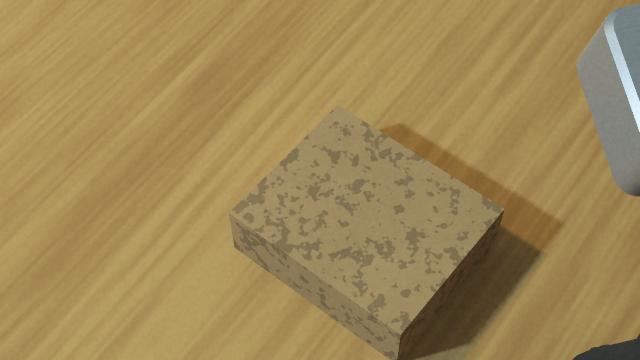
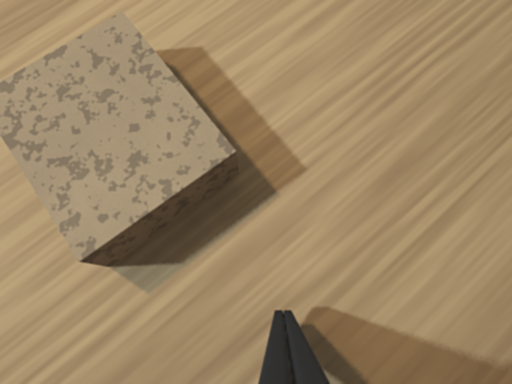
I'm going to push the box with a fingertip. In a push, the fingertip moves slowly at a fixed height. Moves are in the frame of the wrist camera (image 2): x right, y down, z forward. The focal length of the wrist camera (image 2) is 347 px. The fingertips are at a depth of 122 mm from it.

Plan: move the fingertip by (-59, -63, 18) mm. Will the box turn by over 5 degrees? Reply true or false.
false

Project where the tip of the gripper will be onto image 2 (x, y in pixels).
(131, 155)

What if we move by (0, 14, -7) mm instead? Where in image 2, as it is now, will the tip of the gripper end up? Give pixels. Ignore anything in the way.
(284, 380)

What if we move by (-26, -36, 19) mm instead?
(215, 221)

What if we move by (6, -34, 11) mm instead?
(296, 228)
